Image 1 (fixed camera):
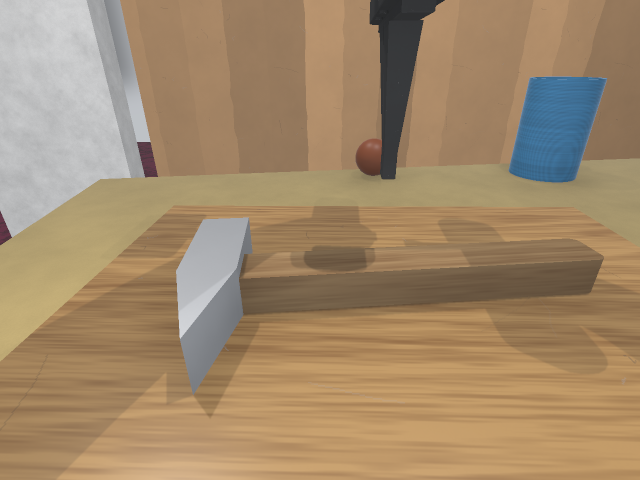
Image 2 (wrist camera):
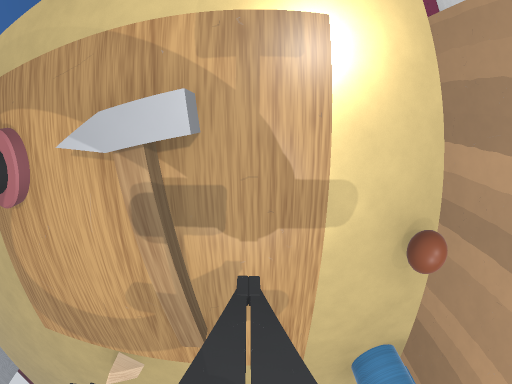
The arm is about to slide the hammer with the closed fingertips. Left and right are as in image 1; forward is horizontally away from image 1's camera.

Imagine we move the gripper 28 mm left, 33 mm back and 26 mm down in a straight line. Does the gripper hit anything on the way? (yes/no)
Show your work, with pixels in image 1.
Path of the gripper's tip: (387, 176) to (350, 228)
Height above the table: 48 mm to 22 mm
Nothing is in the way.
Answer: no
